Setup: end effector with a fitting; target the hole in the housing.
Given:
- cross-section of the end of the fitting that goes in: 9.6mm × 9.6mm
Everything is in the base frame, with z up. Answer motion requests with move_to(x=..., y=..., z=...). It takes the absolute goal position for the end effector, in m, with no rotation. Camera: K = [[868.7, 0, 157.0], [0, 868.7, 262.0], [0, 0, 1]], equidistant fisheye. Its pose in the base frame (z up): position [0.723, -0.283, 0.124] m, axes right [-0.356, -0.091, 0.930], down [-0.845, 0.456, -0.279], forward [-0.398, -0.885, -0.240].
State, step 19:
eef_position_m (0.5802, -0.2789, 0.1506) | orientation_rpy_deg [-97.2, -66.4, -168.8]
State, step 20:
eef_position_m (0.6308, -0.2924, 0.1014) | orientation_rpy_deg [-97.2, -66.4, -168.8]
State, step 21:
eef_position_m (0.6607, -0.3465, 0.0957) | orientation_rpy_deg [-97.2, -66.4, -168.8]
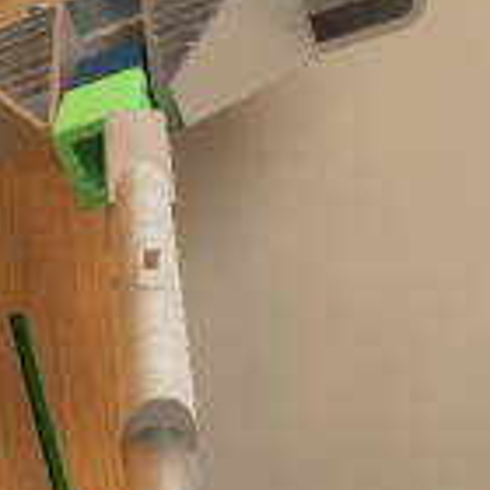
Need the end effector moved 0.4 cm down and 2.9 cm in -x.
move_to(x=0.6317, y=-0.3465, z=0.0917)
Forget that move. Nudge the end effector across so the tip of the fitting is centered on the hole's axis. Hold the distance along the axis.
move_to(x=0.6569, y=-0.3465, z=0.0897)
